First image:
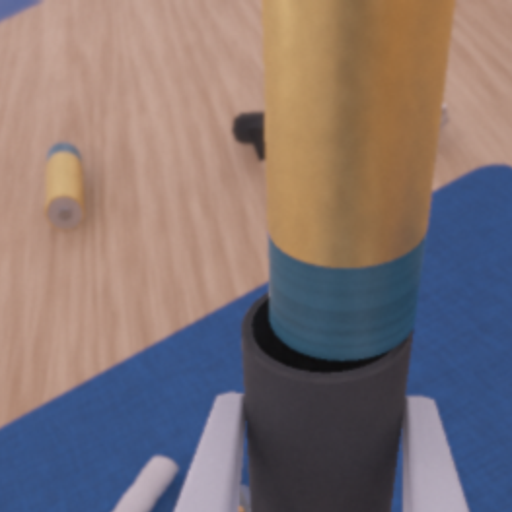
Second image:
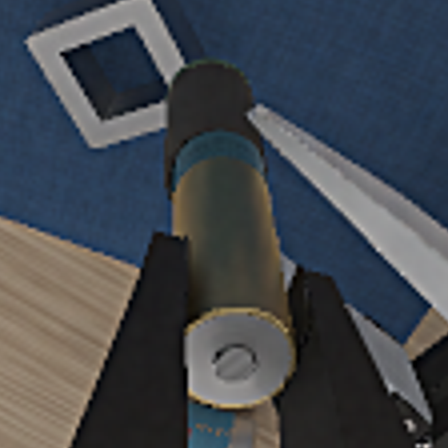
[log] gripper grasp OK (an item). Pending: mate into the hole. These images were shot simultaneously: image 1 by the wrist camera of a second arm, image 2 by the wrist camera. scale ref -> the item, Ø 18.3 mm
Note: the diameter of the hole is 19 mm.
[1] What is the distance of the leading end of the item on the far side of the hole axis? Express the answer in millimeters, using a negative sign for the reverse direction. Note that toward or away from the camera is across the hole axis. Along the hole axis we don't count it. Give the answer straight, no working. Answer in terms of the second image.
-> -2.1
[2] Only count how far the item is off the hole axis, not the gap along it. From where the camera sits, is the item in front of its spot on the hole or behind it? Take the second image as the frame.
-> in front
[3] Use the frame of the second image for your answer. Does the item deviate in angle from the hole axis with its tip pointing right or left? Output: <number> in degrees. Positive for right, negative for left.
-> 0
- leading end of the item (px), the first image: (341, 316)
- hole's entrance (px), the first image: (326, 324)
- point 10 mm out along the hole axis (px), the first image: (328, 256)
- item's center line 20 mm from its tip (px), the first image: (349, 169)
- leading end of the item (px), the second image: (219, 170)
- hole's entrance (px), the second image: (216, 179)
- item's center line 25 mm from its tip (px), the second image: (224, 229)
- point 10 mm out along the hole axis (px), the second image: (217, 201)
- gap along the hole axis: 0.5 mm
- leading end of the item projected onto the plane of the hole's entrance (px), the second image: (219, 169)
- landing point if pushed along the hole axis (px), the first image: (341, 319)
